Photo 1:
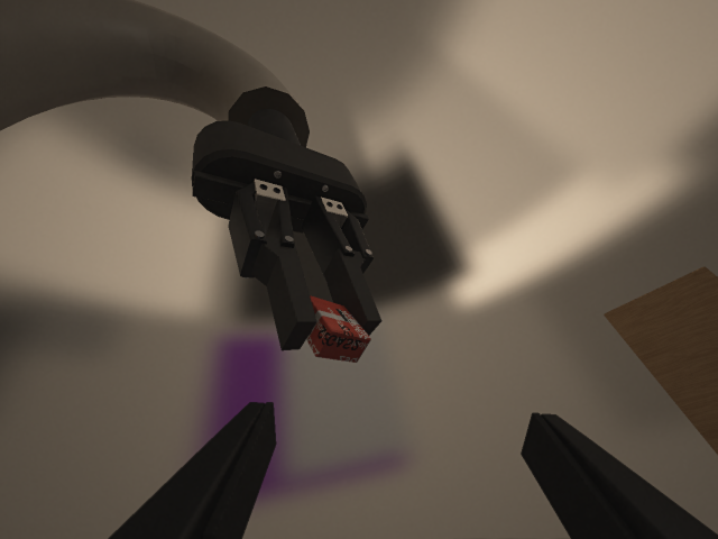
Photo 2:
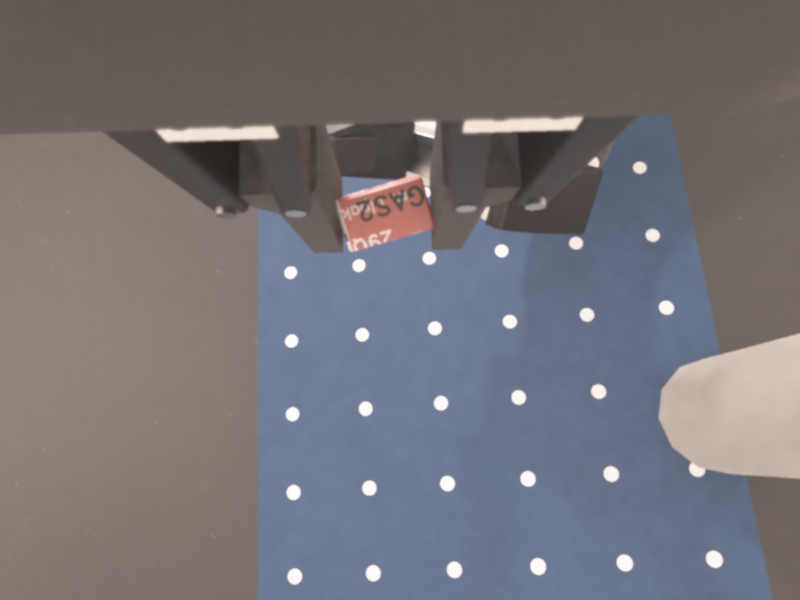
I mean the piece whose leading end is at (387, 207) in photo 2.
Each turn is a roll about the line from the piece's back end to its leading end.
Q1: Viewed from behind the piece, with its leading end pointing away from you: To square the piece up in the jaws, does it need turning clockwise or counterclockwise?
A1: Clockwise
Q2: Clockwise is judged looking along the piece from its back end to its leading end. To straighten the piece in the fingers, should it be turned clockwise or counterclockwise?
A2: Clockwise
